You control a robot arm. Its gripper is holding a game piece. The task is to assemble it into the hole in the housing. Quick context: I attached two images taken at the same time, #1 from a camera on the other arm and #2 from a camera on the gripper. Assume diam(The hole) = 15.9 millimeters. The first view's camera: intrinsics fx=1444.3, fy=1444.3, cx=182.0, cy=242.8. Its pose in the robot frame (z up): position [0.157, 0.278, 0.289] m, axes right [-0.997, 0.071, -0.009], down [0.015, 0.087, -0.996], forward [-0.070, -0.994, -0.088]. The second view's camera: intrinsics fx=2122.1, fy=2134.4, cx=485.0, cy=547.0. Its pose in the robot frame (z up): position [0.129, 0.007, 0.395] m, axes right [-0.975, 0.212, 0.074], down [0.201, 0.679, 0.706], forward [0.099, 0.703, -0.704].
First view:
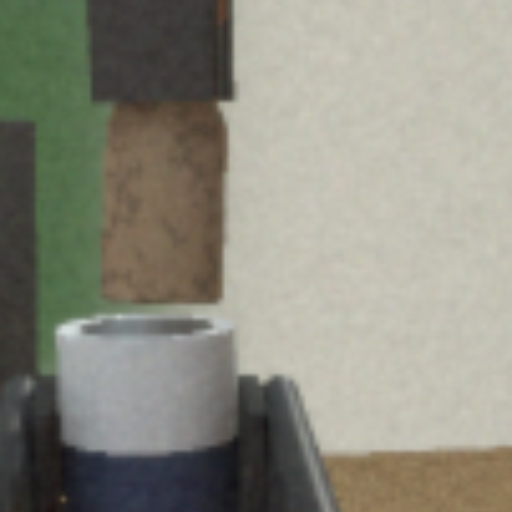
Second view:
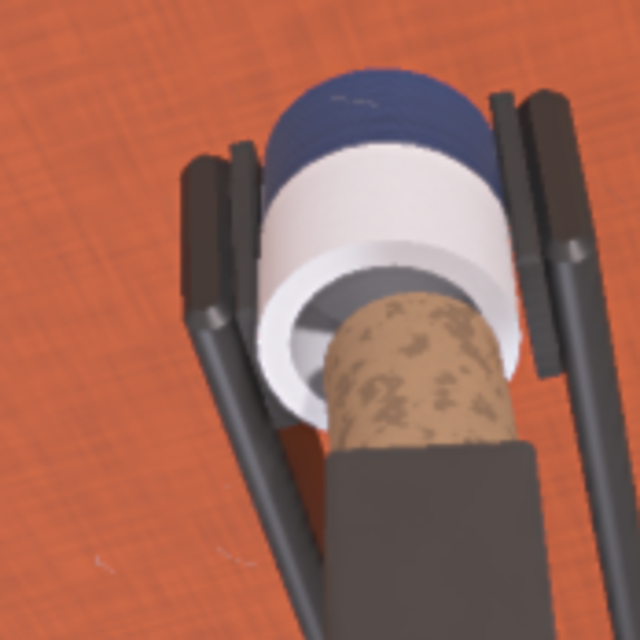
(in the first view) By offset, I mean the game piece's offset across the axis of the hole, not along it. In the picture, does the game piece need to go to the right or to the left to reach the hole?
It needs to go to the left.

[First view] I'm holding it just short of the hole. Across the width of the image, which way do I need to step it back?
To the left.

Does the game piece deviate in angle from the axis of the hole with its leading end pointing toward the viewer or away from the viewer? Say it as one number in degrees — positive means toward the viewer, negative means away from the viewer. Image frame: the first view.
3

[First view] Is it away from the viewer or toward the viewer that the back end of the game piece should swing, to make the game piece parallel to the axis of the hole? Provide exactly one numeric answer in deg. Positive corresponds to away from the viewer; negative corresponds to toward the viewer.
-3
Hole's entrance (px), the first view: (146, 326)
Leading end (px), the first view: (161, 300)
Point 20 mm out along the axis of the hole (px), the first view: (141, 153)
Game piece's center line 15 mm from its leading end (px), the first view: (165, 170)
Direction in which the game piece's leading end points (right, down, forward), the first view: [-0.03, 1.00, 0.04]
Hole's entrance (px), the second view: (389, 345)
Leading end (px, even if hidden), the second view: (412, 363)
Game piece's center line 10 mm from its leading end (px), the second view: (423, 444)
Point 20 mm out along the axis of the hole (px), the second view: (397, 523)
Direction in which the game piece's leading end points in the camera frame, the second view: [-0.11, -0.66, 0.74]
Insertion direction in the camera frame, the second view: [-0.06, -0.71, 0.70]
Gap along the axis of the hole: 3.0 mm
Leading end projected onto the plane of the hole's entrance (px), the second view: (411, 339)
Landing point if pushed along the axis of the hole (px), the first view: (162, 325)
